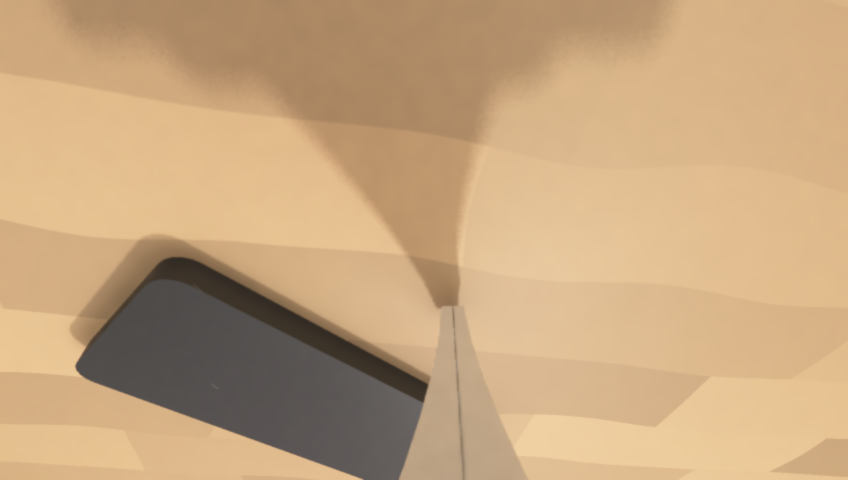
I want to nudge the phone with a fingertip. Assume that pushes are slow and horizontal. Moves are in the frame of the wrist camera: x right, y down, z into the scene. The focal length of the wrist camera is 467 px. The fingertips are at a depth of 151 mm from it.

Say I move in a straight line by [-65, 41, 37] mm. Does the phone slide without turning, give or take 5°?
No.

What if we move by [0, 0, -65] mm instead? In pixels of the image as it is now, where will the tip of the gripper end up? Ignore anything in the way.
[472, 374]
